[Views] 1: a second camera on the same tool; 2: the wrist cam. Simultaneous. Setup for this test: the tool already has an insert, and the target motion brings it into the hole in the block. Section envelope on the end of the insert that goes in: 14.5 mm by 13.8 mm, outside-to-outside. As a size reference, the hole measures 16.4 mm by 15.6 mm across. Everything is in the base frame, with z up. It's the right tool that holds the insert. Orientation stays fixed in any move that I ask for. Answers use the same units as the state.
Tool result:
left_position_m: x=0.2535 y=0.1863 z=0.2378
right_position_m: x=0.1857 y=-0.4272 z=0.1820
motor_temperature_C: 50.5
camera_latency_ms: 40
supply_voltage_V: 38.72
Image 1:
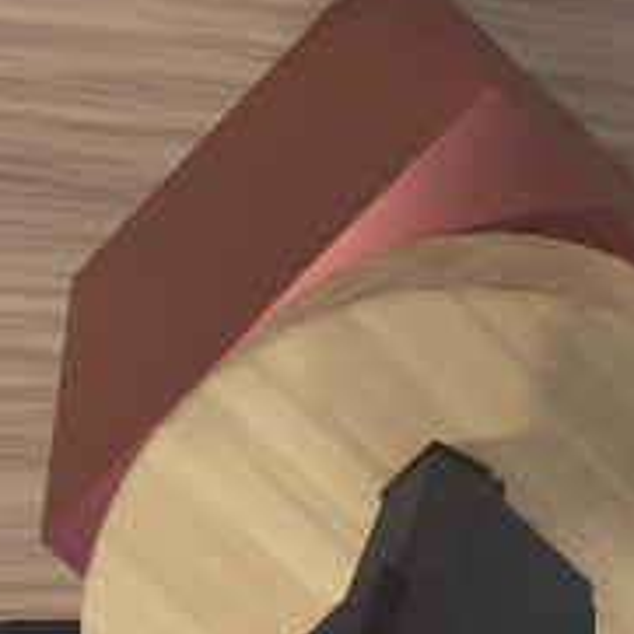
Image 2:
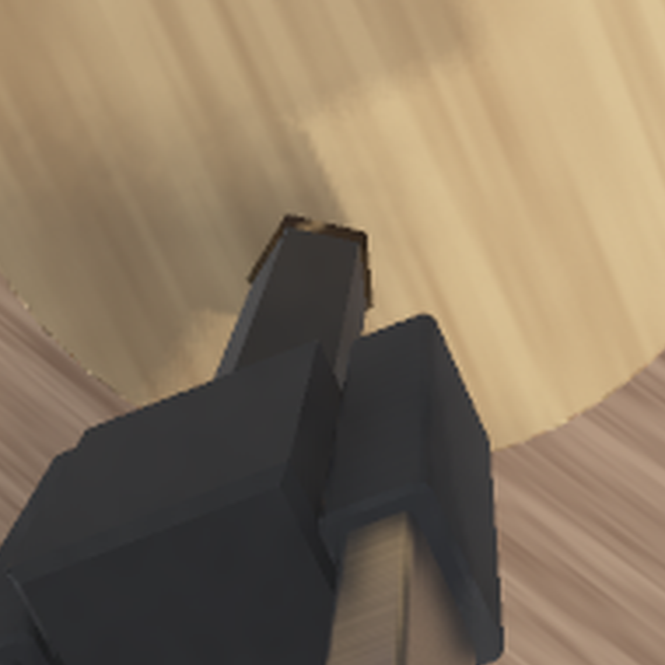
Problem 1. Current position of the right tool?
x=0.1857 y=-0.4272 z=0.1820
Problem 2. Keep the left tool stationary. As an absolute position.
x=0.2535 y=0.1863 z=0.2378
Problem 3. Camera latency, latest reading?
40 ms
